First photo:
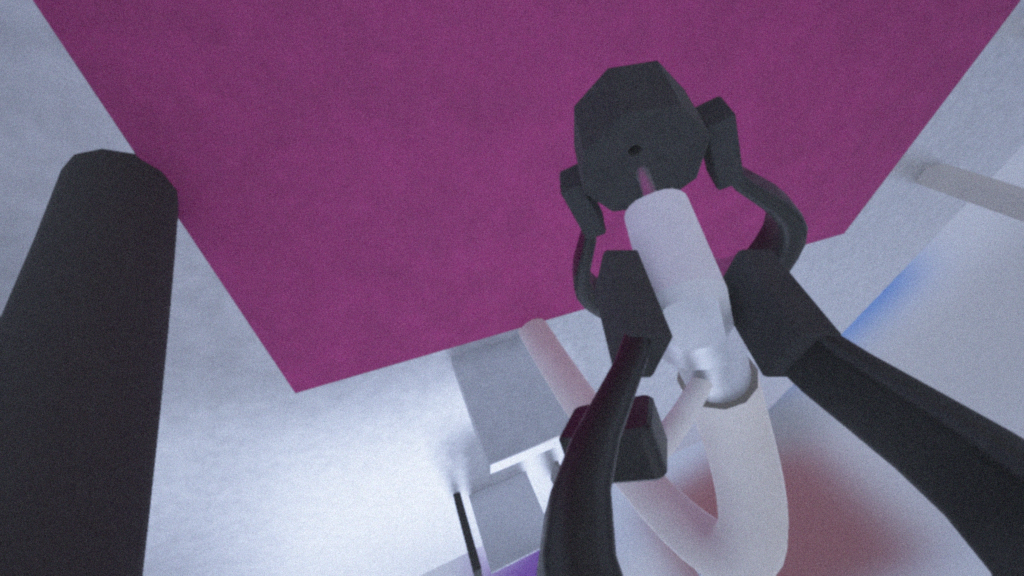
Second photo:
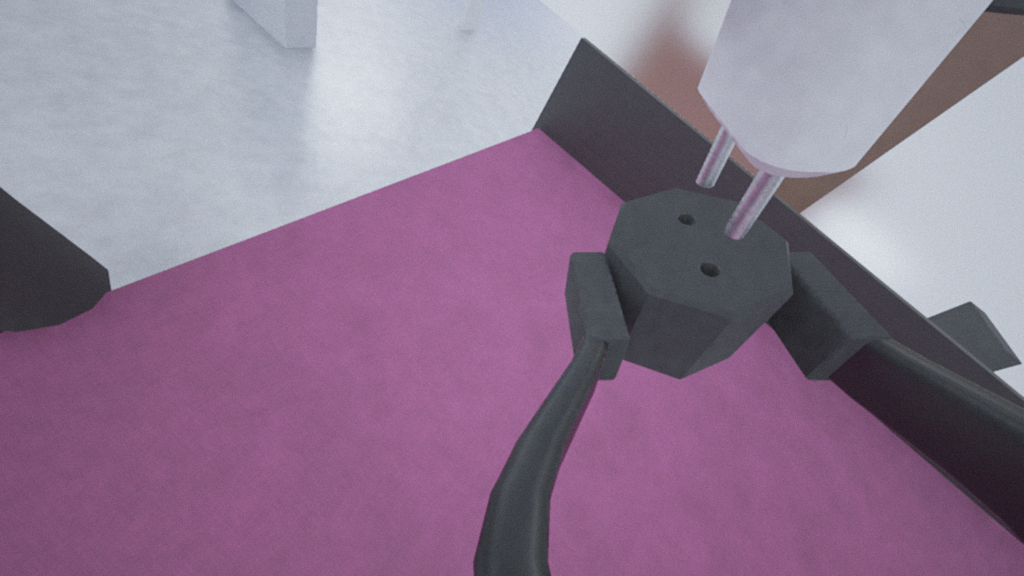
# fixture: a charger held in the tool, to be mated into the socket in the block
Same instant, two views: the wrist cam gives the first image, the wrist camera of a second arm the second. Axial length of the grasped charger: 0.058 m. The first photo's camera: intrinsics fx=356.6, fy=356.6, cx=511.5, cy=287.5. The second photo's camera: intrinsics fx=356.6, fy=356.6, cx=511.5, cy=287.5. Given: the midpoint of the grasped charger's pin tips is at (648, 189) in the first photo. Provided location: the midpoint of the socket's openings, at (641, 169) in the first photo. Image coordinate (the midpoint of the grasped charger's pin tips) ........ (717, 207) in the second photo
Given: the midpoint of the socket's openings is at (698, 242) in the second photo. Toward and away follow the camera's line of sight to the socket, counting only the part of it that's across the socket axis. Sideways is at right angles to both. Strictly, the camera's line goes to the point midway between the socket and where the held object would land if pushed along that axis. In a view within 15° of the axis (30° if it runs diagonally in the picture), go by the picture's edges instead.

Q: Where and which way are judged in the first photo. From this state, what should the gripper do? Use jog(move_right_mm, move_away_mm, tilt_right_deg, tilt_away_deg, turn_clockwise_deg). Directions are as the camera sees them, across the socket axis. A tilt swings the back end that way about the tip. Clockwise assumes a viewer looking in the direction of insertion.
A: jog(0.0, 0.1, 0, 1, 0)

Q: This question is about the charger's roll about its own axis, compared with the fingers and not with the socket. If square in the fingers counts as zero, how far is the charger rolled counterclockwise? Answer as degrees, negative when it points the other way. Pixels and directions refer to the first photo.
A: +31

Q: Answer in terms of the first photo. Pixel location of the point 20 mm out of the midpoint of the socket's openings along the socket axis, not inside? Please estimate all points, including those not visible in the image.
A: (653, 205)

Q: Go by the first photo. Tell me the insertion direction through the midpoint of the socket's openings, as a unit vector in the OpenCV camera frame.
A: [-0.01, -0.82, 0.57]

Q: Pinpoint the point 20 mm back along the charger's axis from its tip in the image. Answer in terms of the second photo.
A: (762, 126)

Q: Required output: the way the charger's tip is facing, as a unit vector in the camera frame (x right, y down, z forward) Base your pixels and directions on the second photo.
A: [0.00, 0.63, 0.78]

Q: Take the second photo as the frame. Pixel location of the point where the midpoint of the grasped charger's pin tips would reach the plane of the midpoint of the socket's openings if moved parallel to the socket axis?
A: (698, 242)

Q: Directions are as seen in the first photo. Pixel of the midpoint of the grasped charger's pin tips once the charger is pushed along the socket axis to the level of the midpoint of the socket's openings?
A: (641, 169)
